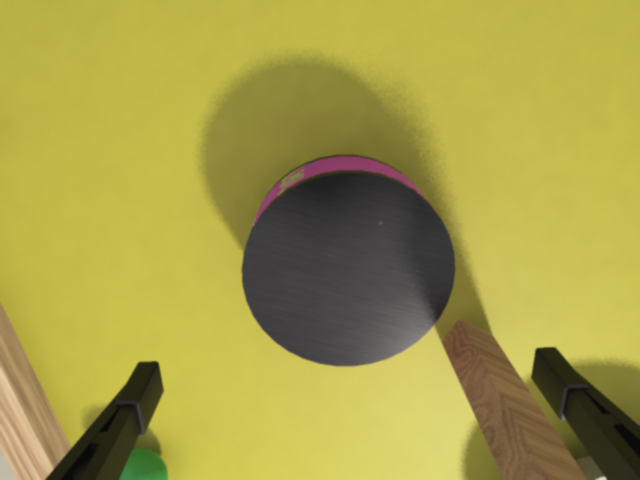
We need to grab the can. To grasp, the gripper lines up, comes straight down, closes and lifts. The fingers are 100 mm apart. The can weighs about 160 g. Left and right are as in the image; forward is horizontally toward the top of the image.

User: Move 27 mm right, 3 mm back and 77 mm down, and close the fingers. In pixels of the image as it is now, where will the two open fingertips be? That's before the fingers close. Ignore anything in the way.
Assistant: [280, 267] and [515, 259]

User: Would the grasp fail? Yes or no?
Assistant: Yes
